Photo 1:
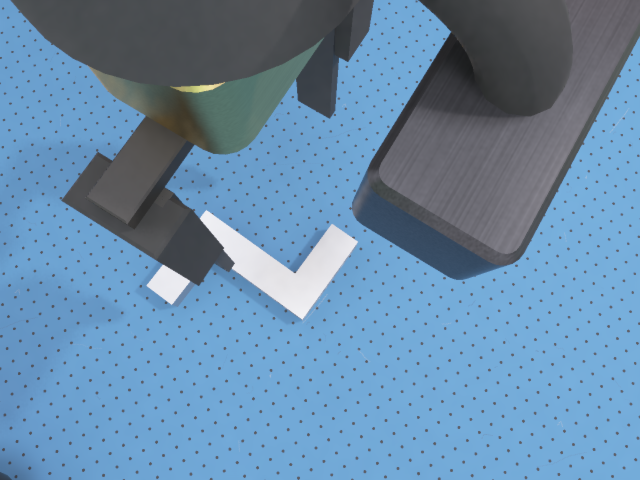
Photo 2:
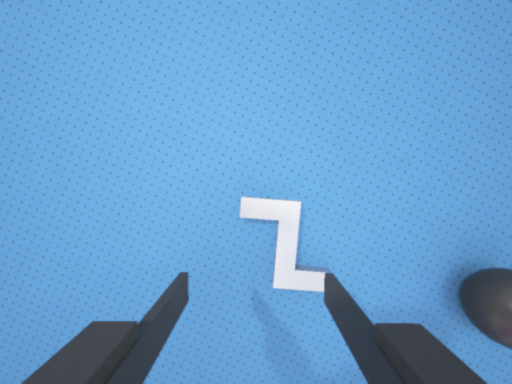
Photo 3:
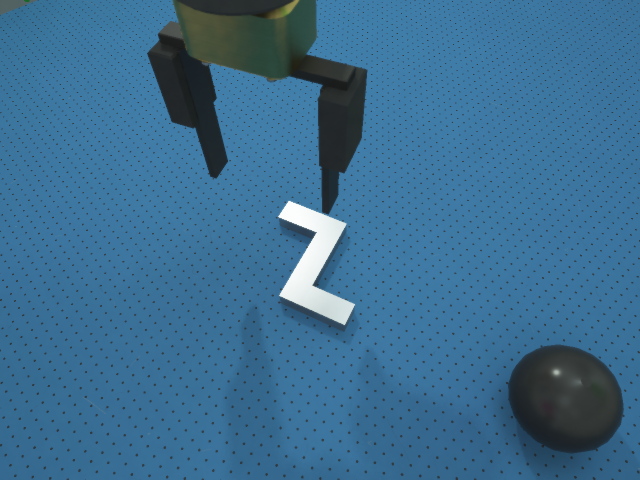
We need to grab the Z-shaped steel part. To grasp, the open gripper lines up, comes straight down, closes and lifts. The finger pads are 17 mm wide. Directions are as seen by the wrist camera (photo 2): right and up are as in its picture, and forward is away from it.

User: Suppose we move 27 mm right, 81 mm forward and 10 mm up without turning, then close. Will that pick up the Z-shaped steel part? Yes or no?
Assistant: Yes
